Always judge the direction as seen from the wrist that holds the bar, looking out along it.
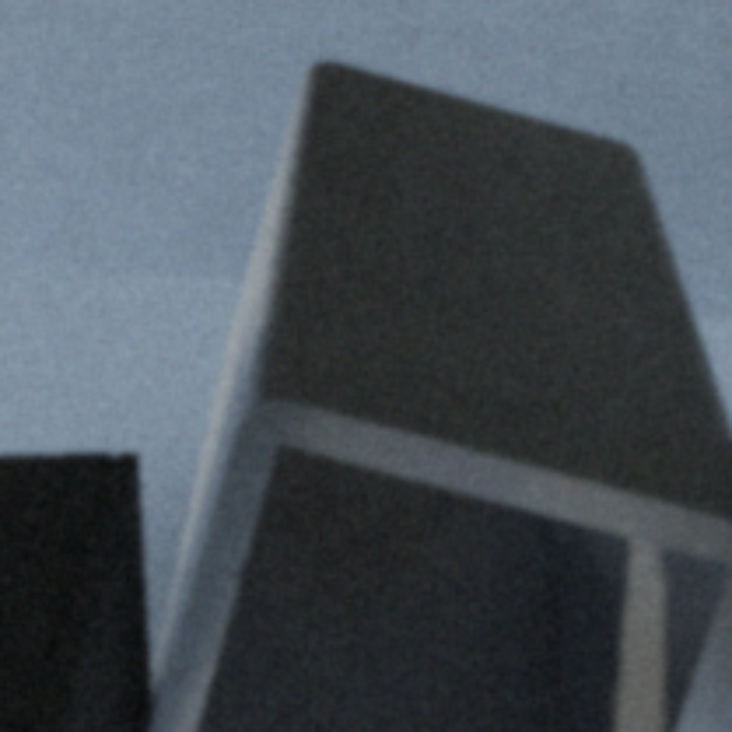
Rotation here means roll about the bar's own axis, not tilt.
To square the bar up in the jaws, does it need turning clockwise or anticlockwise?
anticlockwise
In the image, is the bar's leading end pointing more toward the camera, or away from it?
away
